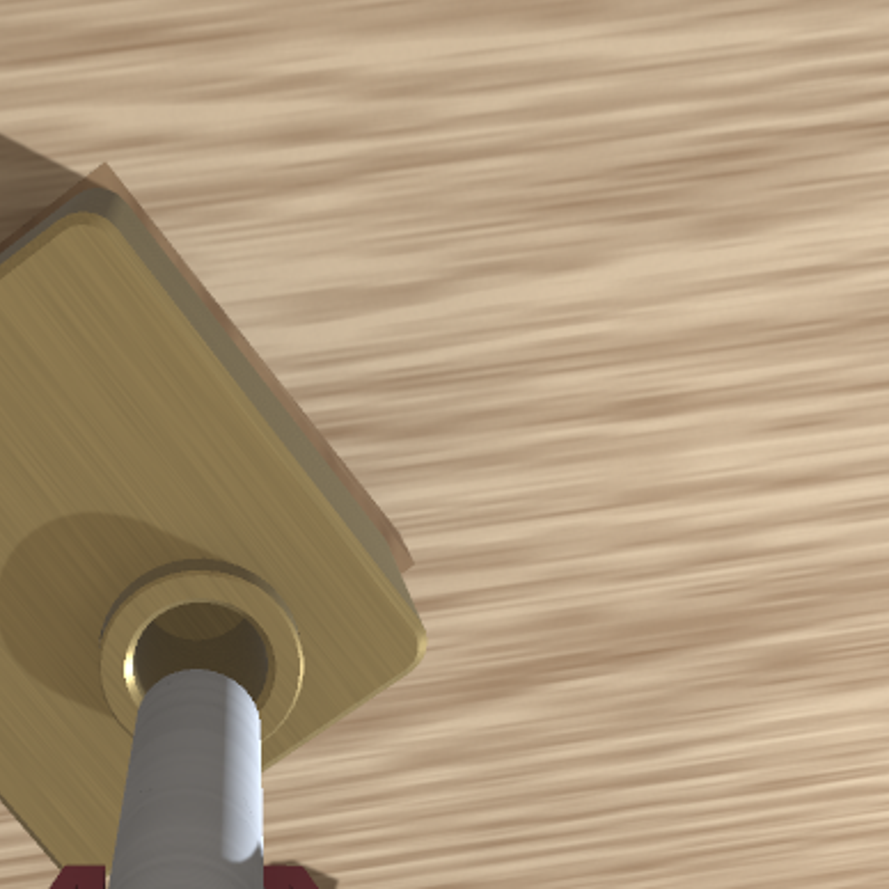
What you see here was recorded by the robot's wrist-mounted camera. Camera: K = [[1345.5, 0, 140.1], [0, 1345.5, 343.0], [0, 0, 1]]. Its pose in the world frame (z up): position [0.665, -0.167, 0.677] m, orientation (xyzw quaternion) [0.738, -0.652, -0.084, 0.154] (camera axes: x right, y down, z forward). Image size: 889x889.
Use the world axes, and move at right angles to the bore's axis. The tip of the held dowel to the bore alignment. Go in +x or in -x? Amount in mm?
+x, 2.5 mm
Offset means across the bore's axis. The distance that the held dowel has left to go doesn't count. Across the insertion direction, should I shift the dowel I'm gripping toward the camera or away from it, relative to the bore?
I should shift it toward the camera.
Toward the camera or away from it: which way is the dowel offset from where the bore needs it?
Away
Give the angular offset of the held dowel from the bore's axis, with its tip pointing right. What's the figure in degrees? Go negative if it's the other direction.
3
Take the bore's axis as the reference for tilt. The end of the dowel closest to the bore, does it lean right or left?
It leans right.
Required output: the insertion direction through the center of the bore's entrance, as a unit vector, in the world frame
[-0.12, -0.12, -0.99]
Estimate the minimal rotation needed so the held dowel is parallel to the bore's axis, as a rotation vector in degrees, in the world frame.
[3, 0, 0]
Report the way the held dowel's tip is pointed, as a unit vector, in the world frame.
[-0.12, -0.17, -0.98]
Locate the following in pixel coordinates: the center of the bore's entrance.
[200, 669]
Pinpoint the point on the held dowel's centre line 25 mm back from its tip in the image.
[187, 871]
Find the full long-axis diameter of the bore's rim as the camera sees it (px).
136 px
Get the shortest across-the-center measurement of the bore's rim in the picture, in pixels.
125 px
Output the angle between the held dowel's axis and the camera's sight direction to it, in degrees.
28 degrees
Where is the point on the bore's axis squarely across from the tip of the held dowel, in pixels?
[201, 704]
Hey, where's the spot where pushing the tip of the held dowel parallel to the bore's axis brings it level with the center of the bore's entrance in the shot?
[196, 690]
